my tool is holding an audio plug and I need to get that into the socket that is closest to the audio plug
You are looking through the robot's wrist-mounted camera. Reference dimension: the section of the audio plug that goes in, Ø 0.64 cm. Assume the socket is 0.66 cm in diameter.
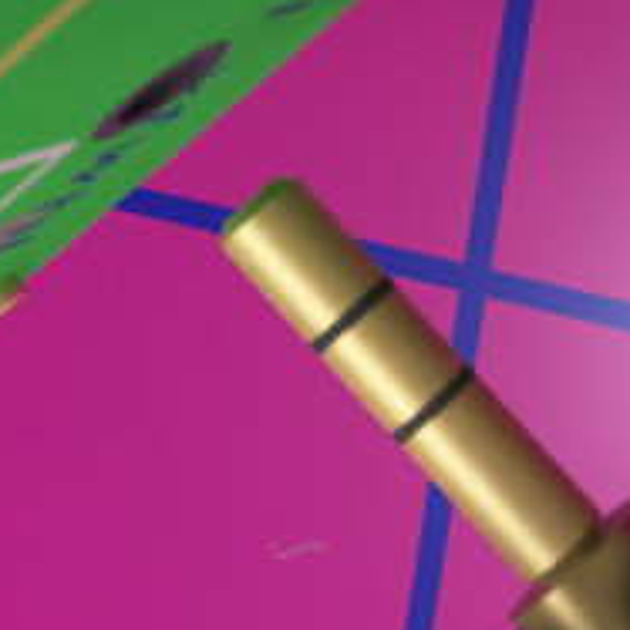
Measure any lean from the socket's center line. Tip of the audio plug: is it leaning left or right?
Left.

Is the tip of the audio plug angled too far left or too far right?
Too far left

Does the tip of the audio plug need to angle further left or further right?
Further right

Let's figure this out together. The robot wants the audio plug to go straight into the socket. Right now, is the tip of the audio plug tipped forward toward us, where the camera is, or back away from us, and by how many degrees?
Forward toward us, 5 degrees.

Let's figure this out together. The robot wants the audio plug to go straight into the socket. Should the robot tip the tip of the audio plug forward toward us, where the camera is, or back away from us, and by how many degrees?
Back away from us, 5 degrees.

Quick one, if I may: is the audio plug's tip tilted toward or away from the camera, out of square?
Toward
